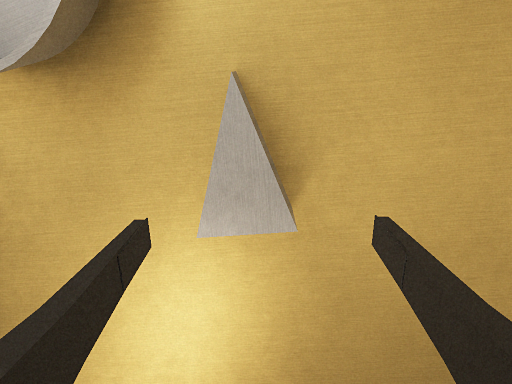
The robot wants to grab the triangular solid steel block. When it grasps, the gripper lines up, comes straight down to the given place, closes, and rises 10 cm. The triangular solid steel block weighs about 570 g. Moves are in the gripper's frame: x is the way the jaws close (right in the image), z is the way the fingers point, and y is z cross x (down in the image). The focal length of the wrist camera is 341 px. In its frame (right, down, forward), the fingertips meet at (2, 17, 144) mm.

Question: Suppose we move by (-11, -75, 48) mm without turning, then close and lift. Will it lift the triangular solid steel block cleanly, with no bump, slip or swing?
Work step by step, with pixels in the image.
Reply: Open fingertips: (137, 46) and (333, 43)
Their height above the table: 18 mm
Way in: clear.
Between the pads: nothing. They close 5 mm to the side of it.
Answer: No

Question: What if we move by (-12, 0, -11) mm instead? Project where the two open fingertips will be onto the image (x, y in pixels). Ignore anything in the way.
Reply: (111, 246) and (350, 243)

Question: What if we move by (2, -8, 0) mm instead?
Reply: (152, 215) and (380, 212)

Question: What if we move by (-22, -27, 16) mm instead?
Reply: (103, 162) and (316, 159)
